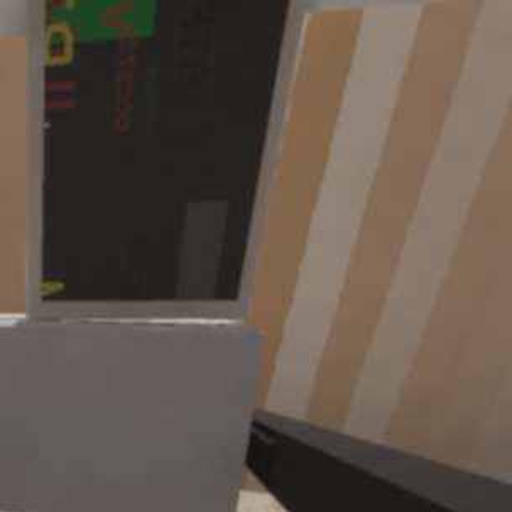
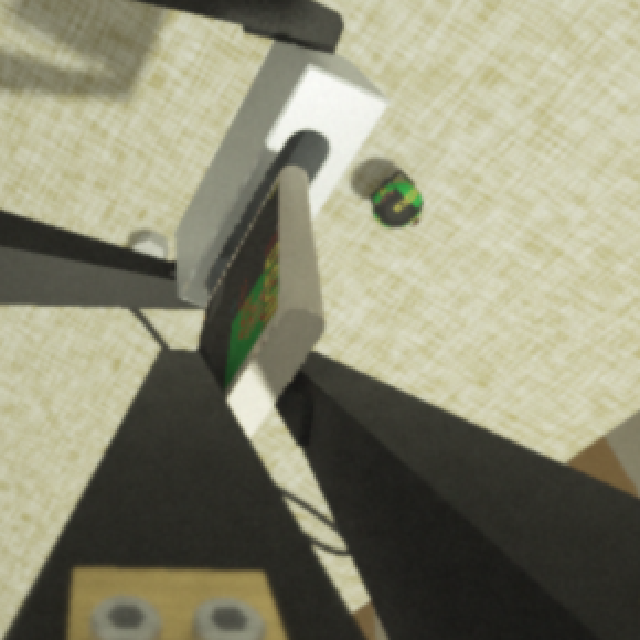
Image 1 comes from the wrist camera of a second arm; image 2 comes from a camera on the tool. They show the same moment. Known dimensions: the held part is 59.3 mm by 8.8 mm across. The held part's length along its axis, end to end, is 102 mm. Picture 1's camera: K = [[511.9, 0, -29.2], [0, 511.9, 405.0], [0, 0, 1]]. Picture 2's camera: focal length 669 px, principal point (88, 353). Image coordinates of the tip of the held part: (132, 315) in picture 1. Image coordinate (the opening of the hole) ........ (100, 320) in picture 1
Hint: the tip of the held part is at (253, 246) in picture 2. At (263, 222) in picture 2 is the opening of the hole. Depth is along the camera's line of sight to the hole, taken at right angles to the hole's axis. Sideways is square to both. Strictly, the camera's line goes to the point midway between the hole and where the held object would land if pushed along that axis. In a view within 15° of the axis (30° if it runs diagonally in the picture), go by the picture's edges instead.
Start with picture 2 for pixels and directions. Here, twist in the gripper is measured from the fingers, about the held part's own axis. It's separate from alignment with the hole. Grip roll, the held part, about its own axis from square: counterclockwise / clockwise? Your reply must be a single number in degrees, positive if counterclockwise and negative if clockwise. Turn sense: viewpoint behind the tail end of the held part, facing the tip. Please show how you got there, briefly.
Across its tip, its midline runs from (241, 240) to (264, 252)
Square in the fingers, that would run from (239, 245) to (266, 247)
So it's rolled about 21° clockwise
So: -21
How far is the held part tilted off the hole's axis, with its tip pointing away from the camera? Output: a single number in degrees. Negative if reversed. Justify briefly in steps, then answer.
Tip at (253, 246)
50 mm back along its center line: (246, 311)
If it were straight, that would be at (274, 328)
The difference has a component of 21.2 px towards the camera
At about 2.98 px/mm, that's 21.2 / 2.98 = 7.1 mm
Its tail end leans asin(7.1 / 50) = 8° that way, so its tip points away from the camera
So: 8
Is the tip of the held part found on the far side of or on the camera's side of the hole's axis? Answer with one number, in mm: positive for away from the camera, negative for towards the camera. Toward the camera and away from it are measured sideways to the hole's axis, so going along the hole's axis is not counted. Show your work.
Picture 2: tip at (253, 246), hole at (263, 222)
Picture 1: tip at (132, 315), hole at (100, 320)
Let g be the gap along the axis, d the offset away from picture 2's camera, and s the offset to the right in picture 2
s ≈ -5.4 mm
In picture 2 it looks 6.7 mm out along the axis: 0.44 g + 0.9 d + 0.02 s = 6.7
In picture 1 it looks 1.7 mm out along the axis: 1.0 g + 0.06 d + 0.05 s = 1.7
Solving: g = 1.6 mm, d = 6.8 mm
So: 6.8
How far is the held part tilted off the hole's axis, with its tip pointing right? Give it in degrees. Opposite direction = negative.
7
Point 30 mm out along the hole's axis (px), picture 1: (109, 206)
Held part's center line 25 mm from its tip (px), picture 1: (141, 220)
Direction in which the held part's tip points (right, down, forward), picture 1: [0.04, 0.91, 0.41]
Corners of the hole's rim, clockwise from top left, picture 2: (296, 123), (338, 141), (235, 305), (199, 291)
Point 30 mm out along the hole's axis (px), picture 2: (276, 265)
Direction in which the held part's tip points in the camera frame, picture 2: [0.24, -0.50, 0.83]
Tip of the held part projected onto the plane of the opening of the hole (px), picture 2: (252, 244)
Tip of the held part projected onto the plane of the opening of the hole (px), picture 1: (132, 321)
